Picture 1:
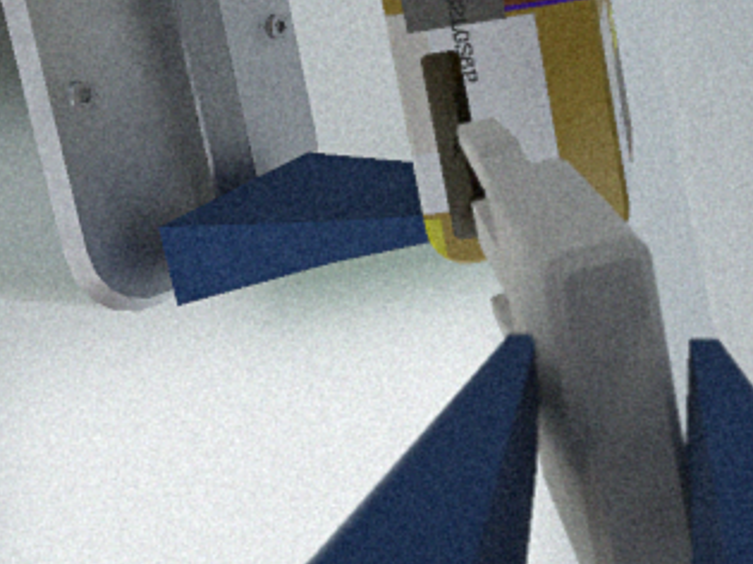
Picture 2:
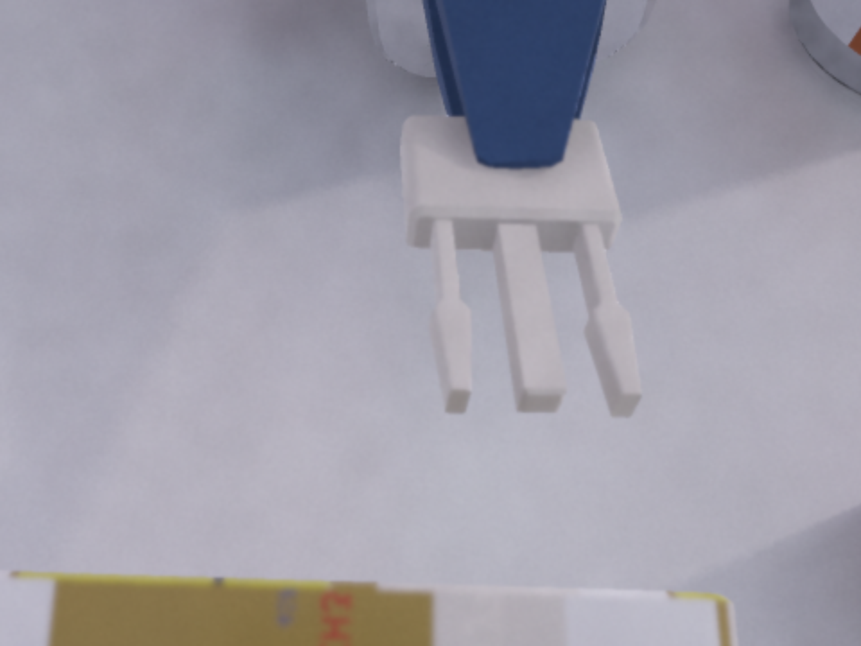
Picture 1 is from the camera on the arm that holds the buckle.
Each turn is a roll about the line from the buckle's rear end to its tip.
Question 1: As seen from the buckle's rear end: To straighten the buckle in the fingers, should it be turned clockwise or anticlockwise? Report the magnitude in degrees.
11.2° clockwise
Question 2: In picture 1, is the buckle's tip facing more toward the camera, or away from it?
Away
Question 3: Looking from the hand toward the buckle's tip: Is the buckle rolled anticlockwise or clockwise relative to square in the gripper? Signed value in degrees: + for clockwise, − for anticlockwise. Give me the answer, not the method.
-11.2
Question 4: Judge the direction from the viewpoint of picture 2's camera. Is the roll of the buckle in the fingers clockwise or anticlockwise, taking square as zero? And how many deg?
11.2° clockwise
